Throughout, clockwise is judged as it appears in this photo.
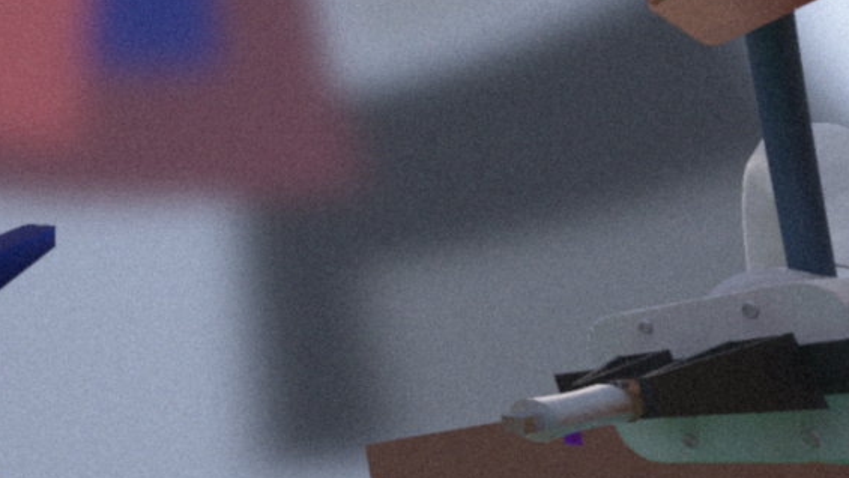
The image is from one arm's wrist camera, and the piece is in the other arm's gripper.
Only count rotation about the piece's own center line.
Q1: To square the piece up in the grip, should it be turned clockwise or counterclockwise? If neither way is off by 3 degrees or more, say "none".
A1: Counterclockwise

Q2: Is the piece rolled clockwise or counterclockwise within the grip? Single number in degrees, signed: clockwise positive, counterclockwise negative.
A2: 6
